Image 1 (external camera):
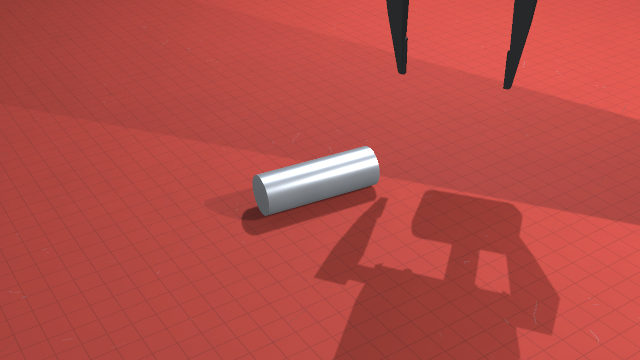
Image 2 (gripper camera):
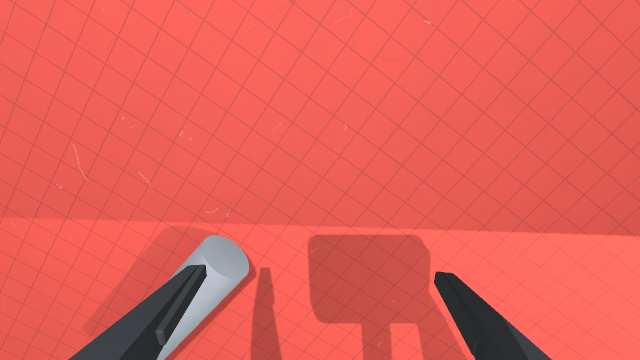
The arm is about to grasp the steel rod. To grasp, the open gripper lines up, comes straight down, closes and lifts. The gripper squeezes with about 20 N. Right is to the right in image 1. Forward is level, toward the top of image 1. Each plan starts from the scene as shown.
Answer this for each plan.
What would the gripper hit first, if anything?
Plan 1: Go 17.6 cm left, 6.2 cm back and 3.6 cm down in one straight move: Nothing
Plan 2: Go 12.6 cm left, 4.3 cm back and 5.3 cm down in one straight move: Nothing
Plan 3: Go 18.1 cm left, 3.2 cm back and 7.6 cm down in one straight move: The steel rod
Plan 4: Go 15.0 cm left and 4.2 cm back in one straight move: Nothing
